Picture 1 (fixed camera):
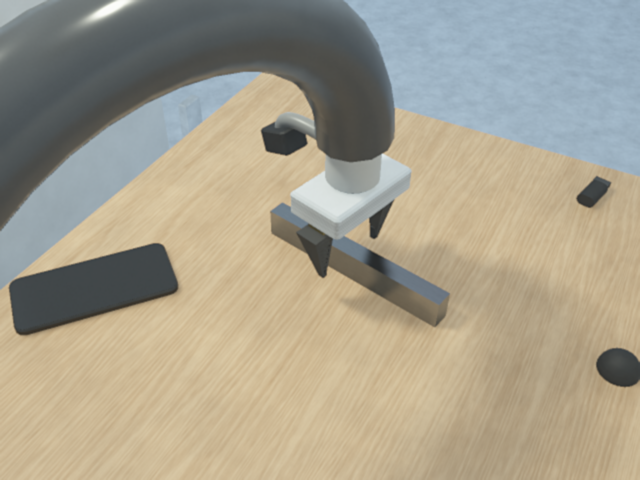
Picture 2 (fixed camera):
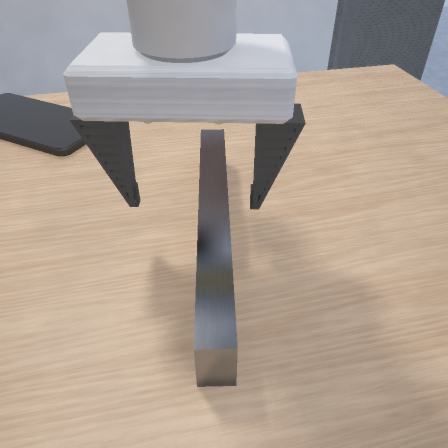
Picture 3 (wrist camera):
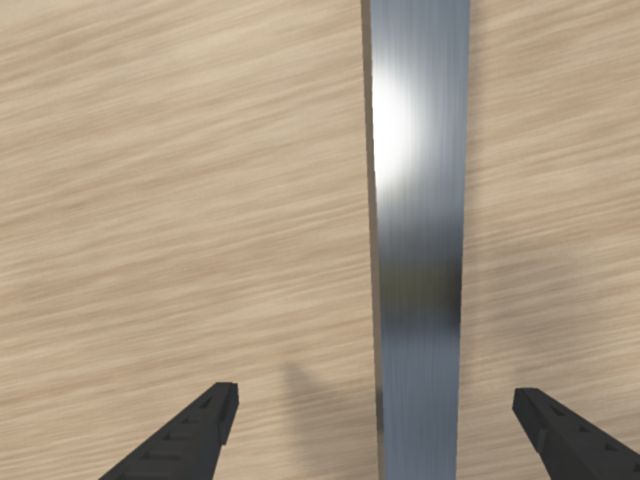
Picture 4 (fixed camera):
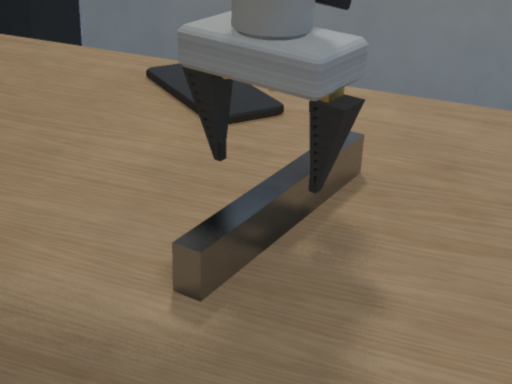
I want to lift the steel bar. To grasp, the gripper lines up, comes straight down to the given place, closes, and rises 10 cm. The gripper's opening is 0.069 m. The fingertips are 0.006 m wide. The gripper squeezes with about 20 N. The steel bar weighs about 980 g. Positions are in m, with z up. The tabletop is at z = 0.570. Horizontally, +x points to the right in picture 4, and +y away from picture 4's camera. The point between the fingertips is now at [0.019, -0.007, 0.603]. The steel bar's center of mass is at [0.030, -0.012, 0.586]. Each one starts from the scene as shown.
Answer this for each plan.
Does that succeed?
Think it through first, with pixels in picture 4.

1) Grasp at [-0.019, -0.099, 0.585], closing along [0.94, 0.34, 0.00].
Open fingertips: [136, 282] and [256, 263]
Their height above the table: 0.015 m
Way in: clear.
The fingers overlap it by 0.017 m from their tips.
They meet a corner or a slope.
That's too steep for friction to hold.
Answer: No

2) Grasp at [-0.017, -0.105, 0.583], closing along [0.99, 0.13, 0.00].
Open fingertips: [135, 283] and [262, 278]
Their height above the table: 0.013 m
Way in: clear.
The fingers overlap it by 0.018 m from their tips.
They meet a corner or a slope.
That's too steep for friction to hold.
Answer: No

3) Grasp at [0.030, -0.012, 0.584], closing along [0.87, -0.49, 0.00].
Open fingertips: [236, 191] and [329, 217]
Their height above the table: 0.014 m
Way in: clear.
The fingers overlap it by 0.017 m from their tips.
Width at the pads: 0.019 m
Once gripped, the pads press on it head-on.
Weight: about 980 g
Center of mass: [281, 202], 0.001 m horizontally from the middle of where it's gripped
The pads can hold that.
Answer: Yes
